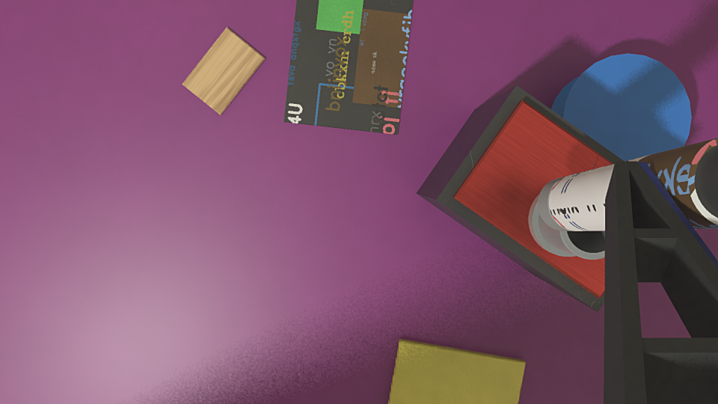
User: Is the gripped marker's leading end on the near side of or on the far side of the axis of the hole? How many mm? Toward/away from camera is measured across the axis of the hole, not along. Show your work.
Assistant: Leading end at (563, 204), hole at (593, 225)
Gap along the axis ≈ 3.1 mm
Pushed straight in, it lands at (559, 204)
Its miss has a component of 37.8 px to the near side
Scale that way ≈ 3.36 px/mm
Offset = 37.8 / 3.36 = 11.2 mm
So: near side, 11.2 mm
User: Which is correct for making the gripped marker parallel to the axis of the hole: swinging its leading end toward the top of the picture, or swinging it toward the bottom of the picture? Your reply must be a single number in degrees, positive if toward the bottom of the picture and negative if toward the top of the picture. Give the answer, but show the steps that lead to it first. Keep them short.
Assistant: Leading end at (563, 204)
50 mm back along its center line: (650, 192)
If it were straight, that would be at (639, 215)
The difference has a component of 24.2 px toward the top of the picture
At about 4.74 px/mm, that's 24.2 / 4.74 = 5.1 mm
Its tail end leans asin(5.1 / 50) = 6° that way, so its leading end points toward the bottom of the picture
So: -6
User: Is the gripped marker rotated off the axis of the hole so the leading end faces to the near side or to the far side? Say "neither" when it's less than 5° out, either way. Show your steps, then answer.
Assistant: Leading end at (563, 204)
50 mm back along its center line: (650, 192)
If it were straight, that would be at (639, 215)
The difference has a component of 6.5 px to the far side
At about 4.7 px/mm, that's 6.5 / 4.7 = 1.4 mm
Its tail end leans asin(1.4 / 50) = 2° that way, so its leading end points to the near side
So: neither
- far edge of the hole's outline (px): (620, 230)
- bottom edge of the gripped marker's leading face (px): (559, 227)
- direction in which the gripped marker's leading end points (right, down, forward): [-0.05, 0.04, 1.00]
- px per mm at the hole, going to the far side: 3.4
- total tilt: 6°
